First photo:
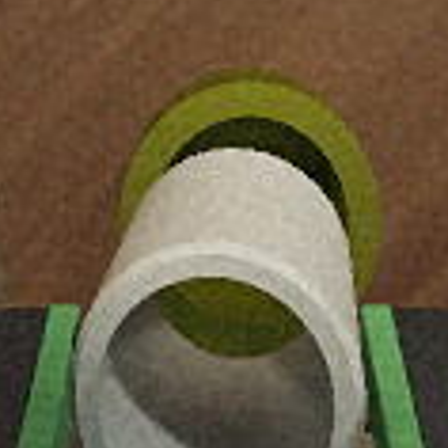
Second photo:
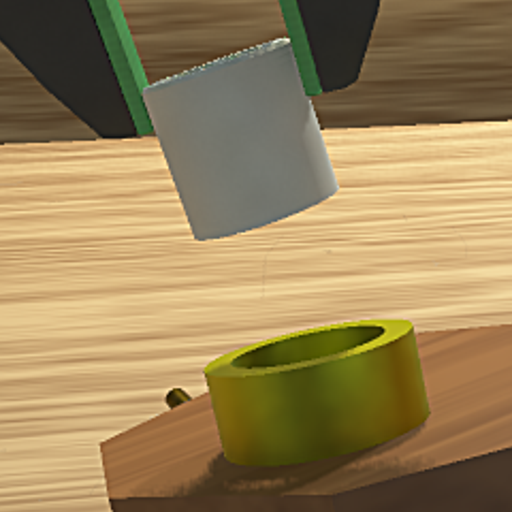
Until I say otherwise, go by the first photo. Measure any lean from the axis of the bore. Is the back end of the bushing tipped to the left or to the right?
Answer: left

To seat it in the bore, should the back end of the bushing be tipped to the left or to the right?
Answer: right

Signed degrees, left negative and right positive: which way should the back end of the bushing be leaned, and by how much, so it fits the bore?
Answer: +6°

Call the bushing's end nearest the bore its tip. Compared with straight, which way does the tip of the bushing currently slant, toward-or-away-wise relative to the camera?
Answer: Toward the camera

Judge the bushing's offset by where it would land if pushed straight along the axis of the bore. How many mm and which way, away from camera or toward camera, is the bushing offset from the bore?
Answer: 1.5 mm toward the camera.

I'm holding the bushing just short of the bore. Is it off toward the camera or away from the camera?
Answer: It's off toward the camera.

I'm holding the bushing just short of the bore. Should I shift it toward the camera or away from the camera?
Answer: I should shift it away from the camera.

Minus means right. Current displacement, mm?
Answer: 1.9 mm

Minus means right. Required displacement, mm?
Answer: -1.9 mm
